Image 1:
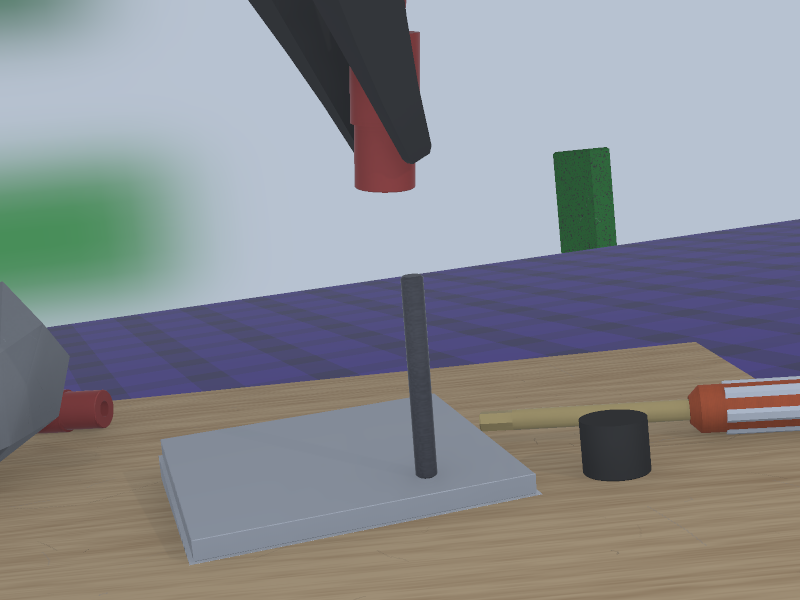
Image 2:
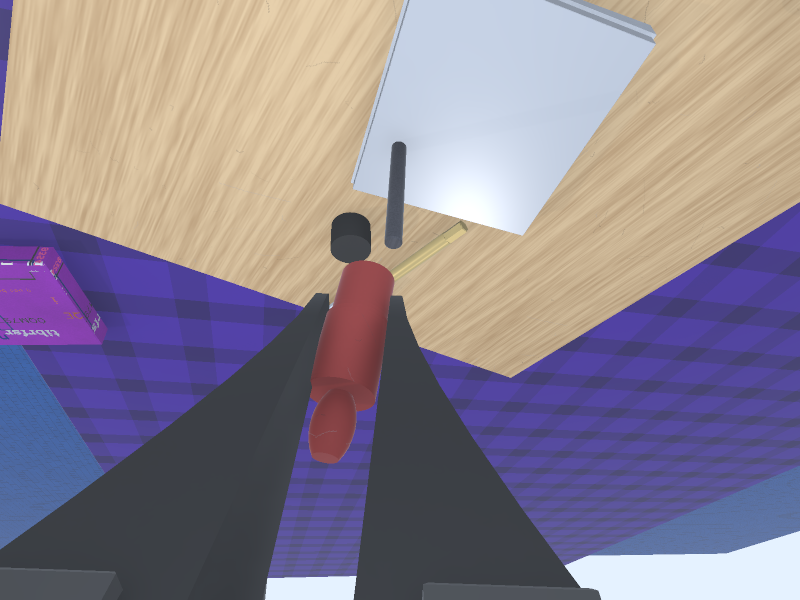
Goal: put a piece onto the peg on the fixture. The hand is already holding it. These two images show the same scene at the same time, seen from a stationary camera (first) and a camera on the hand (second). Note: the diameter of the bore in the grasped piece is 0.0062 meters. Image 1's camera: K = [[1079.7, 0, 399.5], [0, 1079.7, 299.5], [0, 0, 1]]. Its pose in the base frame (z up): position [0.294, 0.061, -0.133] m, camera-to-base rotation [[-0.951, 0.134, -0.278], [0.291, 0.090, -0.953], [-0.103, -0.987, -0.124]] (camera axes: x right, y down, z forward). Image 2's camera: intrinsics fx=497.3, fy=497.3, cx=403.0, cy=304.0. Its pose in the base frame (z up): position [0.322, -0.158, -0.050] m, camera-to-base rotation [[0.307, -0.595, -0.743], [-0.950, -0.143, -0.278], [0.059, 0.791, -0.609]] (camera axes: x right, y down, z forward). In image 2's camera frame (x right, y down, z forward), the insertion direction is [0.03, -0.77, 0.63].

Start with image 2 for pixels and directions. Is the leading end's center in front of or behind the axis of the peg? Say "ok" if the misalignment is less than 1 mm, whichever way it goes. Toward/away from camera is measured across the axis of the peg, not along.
In front
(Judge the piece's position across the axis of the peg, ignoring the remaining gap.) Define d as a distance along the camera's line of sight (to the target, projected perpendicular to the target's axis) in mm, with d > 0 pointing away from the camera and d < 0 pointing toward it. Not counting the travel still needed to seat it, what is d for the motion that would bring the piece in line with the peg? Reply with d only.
9.2
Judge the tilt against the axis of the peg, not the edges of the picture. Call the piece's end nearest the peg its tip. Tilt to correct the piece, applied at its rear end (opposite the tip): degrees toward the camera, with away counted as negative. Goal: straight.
2°
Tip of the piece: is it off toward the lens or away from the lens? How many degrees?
Toward the lens, 2°
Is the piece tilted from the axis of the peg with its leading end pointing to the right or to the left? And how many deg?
Right, 6°
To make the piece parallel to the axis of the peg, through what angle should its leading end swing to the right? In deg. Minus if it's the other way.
-6
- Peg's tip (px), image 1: (411, 275)
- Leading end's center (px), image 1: (384, 187)
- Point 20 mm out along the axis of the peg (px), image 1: (405, 195)
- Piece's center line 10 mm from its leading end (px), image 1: (384, 144)
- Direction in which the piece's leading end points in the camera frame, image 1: [0.00, 0.96, 0.29]
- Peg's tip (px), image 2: (393, 243)
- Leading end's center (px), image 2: (368, 278)
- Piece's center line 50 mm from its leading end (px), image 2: (325, 456)
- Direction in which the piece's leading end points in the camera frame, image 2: [0.14, -0.78, 0.61]
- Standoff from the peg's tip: 23.7 mm
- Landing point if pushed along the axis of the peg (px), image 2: (374, 219)
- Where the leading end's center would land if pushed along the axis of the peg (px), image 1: (392, 284)
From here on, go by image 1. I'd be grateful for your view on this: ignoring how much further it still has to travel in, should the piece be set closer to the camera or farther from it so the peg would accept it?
farther
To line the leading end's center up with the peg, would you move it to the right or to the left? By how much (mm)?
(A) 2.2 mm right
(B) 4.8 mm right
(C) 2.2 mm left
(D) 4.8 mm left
B
